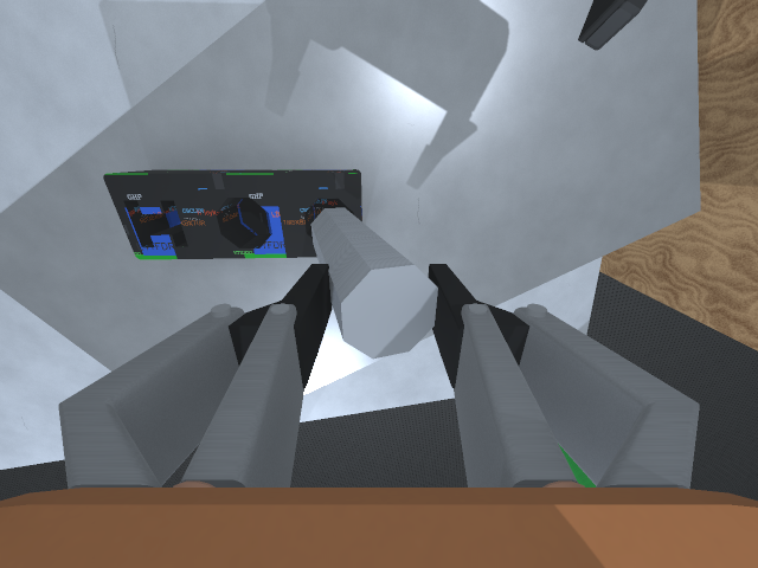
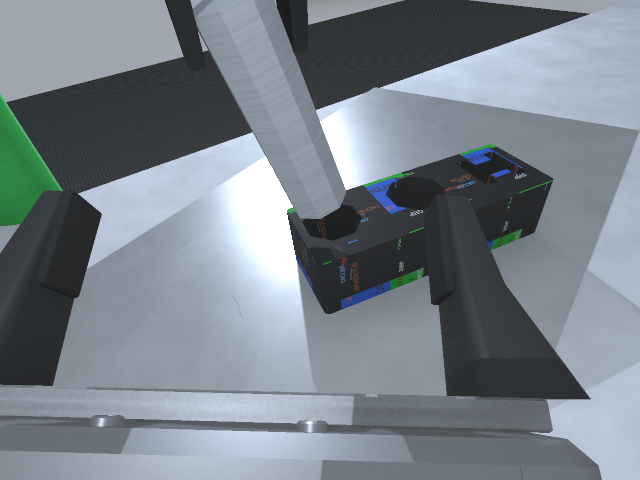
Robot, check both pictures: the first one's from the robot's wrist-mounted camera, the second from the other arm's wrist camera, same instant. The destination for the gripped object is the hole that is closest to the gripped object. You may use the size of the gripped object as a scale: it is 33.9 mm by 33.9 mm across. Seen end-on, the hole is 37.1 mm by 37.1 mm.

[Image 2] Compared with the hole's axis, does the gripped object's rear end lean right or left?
left
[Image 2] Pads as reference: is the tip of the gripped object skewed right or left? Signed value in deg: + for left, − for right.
-17
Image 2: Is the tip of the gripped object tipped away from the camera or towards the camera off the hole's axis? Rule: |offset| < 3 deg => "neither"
away
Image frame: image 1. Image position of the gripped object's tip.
(336, 232)
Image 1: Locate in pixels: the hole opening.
(329, 223)
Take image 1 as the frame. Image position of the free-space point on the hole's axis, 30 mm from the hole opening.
(324, 233)
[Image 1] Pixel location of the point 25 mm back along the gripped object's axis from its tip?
(342, 241)
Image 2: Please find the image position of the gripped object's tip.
(319, 199)
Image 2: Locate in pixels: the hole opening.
(332, 220)
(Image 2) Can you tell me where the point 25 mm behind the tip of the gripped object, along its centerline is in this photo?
(305, 169)
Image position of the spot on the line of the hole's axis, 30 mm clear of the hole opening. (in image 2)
(328, 182)
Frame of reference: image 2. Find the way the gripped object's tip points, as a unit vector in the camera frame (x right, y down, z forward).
[0.32, 0.63, 0.70]
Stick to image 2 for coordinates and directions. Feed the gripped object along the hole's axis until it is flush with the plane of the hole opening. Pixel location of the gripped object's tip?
(321, 221)
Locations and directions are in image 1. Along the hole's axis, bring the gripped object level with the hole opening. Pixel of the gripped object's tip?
(338, 226)
